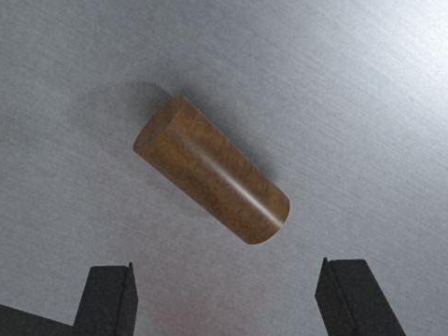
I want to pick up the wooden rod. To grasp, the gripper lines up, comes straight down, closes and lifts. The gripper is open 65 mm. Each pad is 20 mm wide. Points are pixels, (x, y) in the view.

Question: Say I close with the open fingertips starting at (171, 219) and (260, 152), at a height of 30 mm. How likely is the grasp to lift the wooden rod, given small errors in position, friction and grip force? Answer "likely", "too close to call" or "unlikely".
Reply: too close to call
